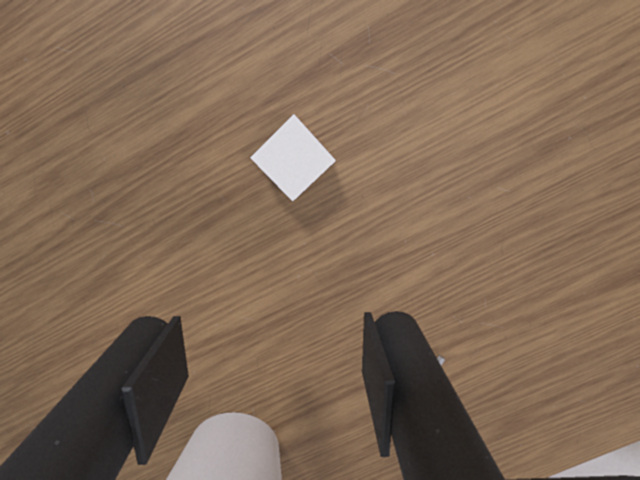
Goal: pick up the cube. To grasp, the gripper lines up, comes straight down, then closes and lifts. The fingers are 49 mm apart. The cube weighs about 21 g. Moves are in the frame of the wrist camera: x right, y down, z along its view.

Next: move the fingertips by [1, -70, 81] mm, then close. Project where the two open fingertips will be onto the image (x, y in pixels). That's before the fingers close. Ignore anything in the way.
[248, 158] and [345, 157]

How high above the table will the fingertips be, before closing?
17 mm

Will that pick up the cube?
Yes.
